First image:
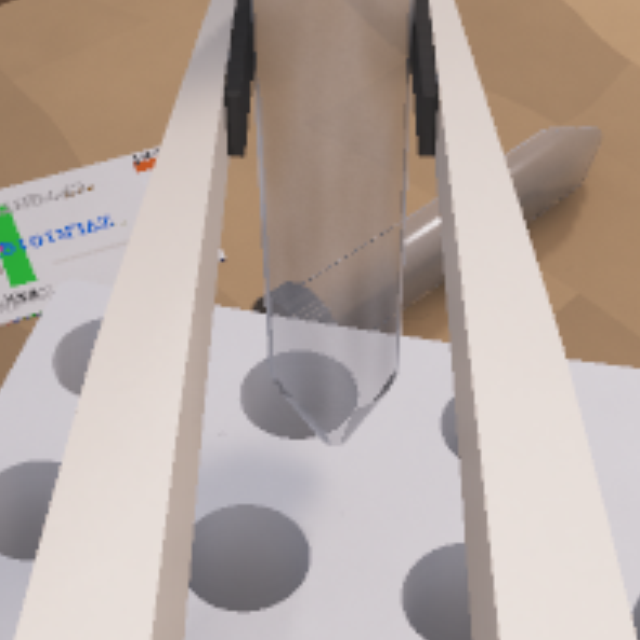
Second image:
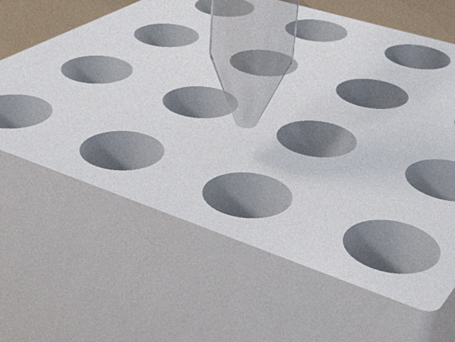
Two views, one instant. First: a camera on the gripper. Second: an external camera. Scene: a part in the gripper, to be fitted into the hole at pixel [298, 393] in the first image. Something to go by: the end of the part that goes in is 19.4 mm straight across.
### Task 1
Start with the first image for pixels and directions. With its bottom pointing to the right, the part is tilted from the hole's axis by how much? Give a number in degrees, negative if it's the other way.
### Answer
0.0

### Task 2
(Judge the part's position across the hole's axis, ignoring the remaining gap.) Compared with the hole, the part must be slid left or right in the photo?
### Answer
Left

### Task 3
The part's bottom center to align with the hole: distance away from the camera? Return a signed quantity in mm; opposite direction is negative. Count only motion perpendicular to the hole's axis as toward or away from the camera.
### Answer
16.6

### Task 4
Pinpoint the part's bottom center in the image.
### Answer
(334,434)

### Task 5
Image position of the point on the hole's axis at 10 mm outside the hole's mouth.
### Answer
(297,355)

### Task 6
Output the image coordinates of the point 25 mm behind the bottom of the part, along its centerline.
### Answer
(333,327)

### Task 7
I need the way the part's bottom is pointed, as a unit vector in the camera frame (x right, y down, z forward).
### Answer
[0.00, 0.83, 0.55]

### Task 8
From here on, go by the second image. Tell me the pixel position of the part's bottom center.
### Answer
(245,123)

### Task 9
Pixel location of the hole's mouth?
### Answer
(247,194)

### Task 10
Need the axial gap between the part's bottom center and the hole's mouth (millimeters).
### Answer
9.1 mm

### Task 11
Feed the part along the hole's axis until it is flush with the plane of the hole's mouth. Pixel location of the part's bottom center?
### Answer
(243,157)

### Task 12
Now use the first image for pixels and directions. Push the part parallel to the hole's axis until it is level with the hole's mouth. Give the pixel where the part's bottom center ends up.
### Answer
(334,468)
